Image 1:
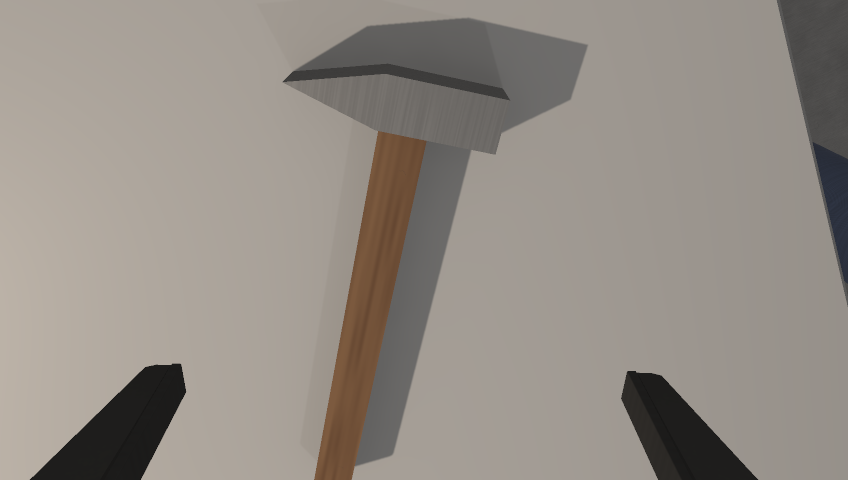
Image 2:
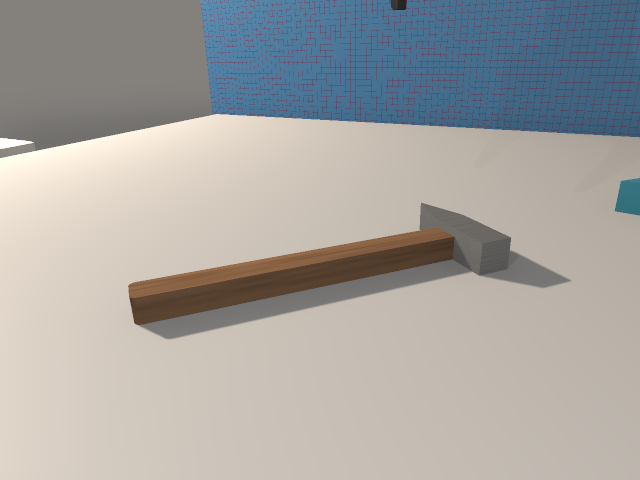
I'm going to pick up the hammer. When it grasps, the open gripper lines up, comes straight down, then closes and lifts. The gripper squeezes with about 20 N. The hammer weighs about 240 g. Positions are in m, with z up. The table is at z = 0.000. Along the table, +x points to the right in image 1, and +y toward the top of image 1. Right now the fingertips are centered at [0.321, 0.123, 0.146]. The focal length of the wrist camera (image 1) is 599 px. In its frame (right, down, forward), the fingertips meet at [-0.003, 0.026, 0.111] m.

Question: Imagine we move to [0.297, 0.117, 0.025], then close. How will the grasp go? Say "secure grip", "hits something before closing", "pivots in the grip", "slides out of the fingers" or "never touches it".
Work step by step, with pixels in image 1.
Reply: Open fingertips: [235, 179] and [454, 185]
Their height above the table: 0.025 m
Way in: clear.
Between the pads: nothing. They close 0.010 m short of it.
Answer: never touches it

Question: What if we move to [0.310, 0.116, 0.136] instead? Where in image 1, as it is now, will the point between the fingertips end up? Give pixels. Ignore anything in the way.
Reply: [353, 379]

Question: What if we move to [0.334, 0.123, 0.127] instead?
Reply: [467, 323]
